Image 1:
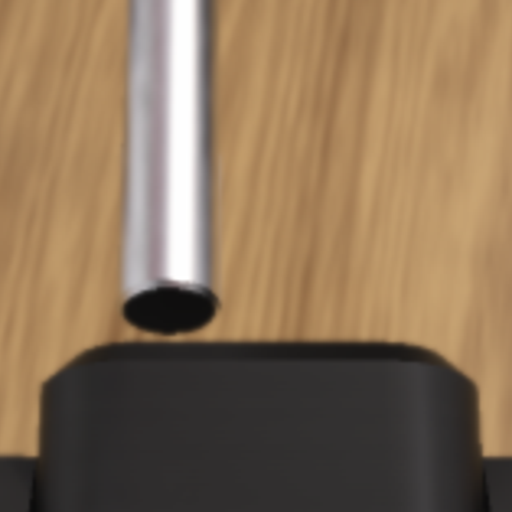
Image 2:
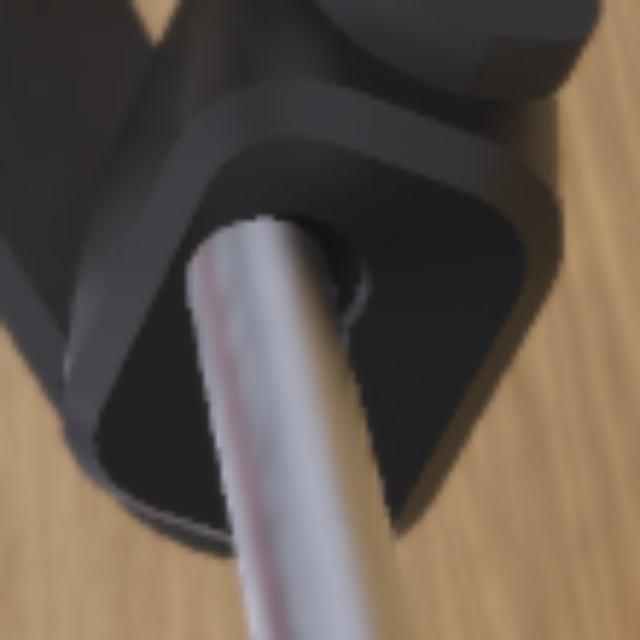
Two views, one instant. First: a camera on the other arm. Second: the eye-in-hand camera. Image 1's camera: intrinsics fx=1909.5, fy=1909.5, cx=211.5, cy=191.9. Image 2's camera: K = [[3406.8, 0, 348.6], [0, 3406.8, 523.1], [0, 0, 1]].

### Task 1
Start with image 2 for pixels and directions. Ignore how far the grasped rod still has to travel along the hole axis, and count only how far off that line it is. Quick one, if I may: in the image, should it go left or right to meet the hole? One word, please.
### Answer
right

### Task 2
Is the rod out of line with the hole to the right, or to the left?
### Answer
left

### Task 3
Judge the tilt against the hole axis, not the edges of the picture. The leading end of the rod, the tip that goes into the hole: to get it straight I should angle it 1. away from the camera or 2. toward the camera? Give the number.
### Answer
1

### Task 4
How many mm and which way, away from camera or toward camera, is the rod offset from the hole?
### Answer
3.2 mm toward the camera.

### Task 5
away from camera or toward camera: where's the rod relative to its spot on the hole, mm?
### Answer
toward camera, 3.2 mm

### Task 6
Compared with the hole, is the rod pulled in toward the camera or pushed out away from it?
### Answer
Pulled in

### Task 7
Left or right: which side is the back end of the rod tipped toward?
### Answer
Right
